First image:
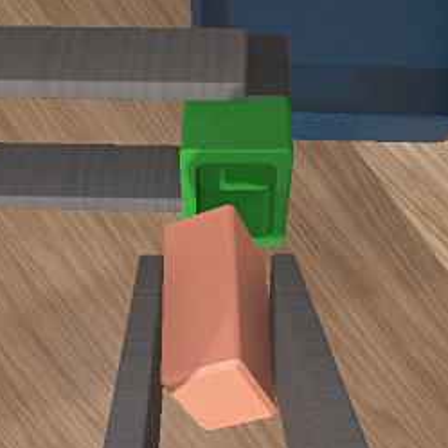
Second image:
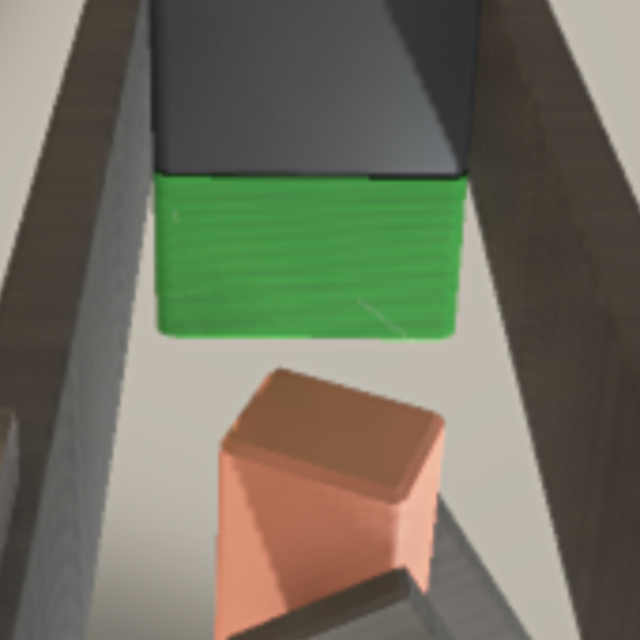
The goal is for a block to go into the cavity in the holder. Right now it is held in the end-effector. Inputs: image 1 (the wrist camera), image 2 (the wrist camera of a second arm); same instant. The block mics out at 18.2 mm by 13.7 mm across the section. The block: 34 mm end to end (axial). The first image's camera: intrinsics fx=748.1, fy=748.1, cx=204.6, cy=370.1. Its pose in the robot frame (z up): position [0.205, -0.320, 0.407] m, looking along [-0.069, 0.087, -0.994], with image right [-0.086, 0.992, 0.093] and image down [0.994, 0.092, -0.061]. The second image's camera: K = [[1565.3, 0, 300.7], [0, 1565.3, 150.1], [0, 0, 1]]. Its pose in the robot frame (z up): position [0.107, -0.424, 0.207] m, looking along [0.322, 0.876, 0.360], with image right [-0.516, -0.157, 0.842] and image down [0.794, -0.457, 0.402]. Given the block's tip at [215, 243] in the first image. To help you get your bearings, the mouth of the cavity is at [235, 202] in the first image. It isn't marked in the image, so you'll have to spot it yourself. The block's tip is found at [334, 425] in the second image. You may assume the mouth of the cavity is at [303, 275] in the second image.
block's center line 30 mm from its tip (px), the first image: [219, 381]
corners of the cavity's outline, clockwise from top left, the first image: [194, 162], [278, 163], [271, 238], [197, 238]
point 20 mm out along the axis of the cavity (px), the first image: [234, 279]
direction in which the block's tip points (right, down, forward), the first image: [-0.01, -0.84, 0.54]
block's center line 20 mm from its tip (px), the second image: [323, 582]
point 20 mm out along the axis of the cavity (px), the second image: [298, 451]
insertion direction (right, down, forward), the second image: [0.02, -0.89, -0.46]
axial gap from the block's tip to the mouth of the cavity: 0.0141 m
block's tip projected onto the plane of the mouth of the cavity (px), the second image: [339, 297]
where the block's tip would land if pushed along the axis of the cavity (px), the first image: [217, 190]

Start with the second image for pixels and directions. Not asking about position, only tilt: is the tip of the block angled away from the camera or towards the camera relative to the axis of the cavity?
towards

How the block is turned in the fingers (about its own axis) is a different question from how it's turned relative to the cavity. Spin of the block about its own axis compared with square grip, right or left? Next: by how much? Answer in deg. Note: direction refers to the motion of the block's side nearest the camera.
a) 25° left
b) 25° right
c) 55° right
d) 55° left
a

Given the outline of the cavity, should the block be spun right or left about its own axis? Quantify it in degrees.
right, 23°

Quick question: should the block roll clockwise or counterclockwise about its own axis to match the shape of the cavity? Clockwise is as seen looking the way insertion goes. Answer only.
clockwise

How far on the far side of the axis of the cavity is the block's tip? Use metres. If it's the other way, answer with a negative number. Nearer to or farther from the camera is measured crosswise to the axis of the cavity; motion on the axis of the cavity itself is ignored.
-0.0034

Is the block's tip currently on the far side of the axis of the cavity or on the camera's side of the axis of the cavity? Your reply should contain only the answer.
camera's side

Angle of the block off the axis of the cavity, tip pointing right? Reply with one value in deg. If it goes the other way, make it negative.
1

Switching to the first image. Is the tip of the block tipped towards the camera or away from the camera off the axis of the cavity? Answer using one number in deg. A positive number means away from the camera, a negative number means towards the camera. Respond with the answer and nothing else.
-1

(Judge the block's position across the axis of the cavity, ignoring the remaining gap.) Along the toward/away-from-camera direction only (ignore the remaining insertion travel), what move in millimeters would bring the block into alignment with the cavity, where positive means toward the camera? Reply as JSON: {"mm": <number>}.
{"mm": -3.1}

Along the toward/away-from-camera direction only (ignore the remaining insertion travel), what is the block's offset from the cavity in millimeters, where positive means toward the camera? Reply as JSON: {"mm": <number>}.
{"mm": 3.1}
